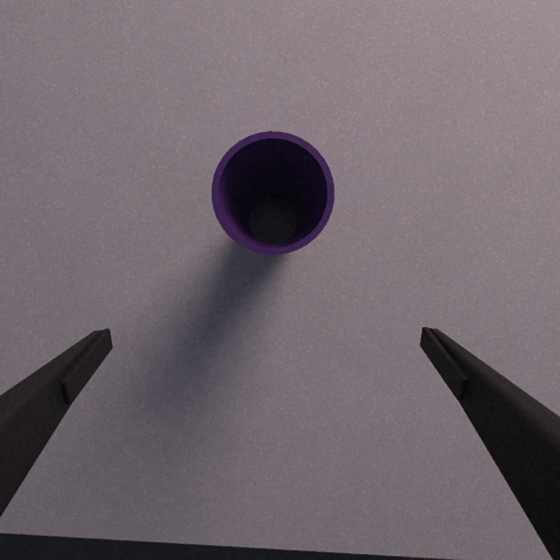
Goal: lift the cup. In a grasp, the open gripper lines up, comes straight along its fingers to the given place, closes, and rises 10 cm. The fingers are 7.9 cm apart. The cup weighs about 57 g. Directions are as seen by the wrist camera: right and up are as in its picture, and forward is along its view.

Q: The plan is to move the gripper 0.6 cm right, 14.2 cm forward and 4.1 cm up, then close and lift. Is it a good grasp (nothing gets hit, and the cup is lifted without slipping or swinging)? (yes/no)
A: no

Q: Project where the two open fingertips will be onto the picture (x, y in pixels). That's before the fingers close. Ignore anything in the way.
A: (220, 237) and (348, 237)

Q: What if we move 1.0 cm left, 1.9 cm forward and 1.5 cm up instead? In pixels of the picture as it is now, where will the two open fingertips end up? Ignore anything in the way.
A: (105, 279) and (364, 278)

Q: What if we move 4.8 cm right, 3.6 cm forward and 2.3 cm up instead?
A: (296, 256) and (521, 256)

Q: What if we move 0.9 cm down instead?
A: (111, 371) and (420, 368)

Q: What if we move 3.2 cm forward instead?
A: (152, 323) and (386, 322)

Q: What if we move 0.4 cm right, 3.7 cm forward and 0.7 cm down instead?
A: (170, 343) and (394, 341)

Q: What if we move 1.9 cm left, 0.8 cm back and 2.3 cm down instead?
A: (13, 442) and (352, 438)

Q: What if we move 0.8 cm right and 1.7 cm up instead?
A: (144, 272) and (452, 271)

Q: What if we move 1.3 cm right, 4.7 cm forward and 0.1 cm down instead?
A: (201, 323) and (411, 321)
